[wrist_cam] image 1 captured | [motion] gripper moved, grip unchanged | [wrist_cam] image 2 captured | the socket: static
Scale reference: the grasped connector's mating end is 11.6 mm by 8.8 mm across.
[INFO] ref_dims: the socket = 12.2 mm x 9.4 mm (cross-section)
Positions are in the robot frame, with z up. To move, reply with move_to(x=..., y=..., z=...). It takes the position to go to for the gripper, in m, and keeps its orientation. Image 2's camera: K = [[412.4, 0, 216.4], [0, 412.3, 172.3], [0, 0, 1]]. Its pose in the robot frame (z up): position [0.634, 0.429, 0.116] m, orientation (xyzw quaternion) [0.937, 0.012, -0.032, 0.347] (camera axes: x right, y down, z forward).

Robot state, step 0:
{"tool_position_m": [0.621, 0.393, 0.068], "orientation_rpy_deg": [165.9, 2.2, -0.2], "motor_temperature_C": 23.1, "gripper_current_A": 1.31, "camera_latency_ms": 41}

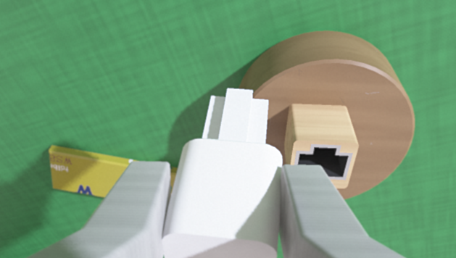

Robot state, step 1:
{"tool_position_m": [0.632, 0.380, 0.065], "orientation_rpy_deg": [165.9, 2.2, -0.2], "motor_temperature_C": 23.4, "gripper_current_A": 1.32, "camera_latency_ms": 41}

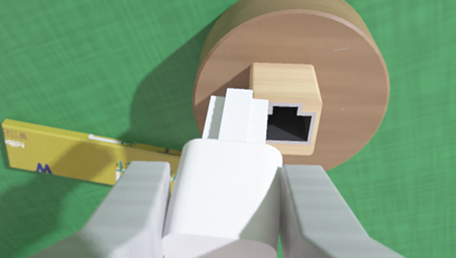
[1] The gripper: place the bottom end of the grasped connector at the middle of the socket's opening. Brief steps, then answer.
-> Now at [0.632, 0.380, 0.065]
Move by [0.010, -0.007, -0.005]
x: 0.632 + 0.010 = 0.642
y: 0.380 - 0.007 = 0.373
z: 0.065 - 0.005 = 0.060
Answer: move_to(x=0.642, y=0.373, z=0.060)
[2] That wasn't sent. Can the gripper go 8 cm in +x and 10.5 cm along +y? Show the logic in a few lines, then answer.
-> Now at [0.632, 0.380, 0.065]
Move by [0.080, 0.105, 0.000]
x: 0.632 + 0.080 = 0.712
y: 0.380 + 0.105 = 0.485
z: 0.065 + 0.000 = 0.065
Answer: move_to(x=0.712, y=0.485, z=0.065)
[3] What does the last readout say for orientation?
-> [165.9, 2.2, -0.2]
